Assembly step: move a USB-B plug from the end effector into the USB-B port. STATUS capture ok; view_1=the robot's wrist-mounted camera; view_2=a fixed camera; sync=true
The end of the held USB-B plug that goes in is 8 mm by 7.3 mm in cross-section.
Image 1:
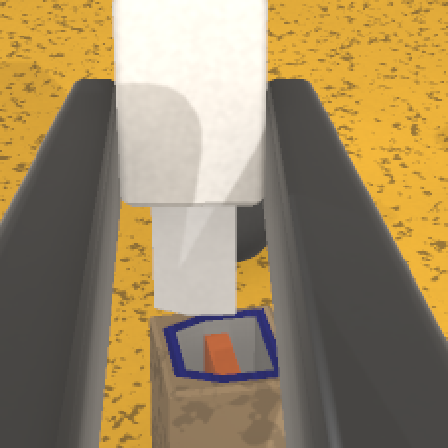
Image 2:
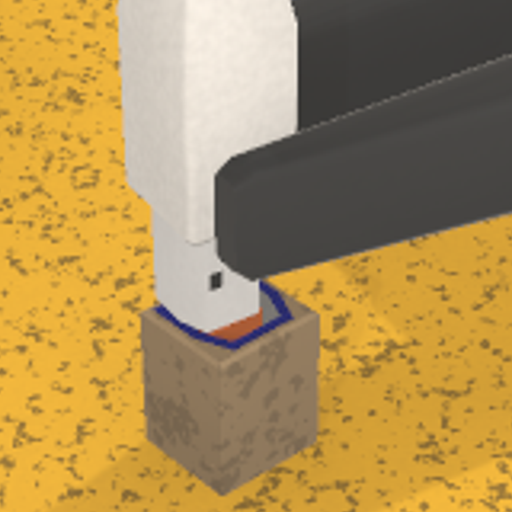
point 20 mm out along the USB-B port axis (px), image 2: (227, 129)
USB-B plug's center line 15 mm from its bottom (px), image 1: (192, 147)
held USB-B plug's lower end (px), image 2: (212, 304)
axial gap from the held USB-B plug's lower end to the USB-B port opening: 4 mm

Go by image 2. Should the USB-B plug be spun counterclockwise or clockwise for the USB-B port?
Counterclockwise

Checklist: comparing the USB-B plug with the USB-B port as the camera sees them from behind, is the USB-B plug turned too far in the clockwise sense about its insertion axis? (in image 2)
Yes
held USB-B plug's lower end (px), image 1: (194, 292)

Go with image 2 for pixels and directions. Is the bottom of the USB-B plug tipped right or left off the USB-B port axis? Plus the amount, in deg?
0°
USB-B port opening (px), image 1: (222, 346)
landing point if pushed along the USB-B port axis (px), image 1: (194, 325)
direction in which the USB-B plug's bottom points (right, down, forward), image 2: [0.05, 0.72, 0.69]
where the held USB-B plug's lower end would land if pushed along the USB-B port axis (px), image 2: (213, 335)

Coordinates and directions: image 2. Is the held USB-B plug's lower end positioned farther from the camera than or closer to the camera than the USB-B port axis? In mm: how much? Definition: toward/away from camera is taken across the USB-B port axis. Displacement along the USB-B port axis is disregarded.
4 mm closer

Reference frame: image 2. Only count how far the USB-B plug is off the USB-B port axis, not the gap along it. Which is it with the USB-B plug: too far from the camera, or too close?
Too close to the camera, 4 mm.
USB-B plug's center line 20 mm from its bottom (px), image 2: (208, 119)
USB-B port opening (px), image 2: (229, 310)

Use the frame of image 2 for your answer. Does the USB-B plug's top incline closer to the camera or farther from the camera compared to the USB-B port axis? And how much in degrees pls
1° closer

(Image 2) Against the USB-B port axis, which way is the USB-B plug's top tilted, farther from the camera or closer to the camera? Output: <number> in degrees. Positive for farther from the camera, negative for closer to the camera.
-1

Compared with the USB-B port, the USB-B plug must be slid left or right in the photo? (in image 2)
Right

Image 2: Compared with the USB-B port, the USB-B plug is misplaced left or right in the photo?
Left
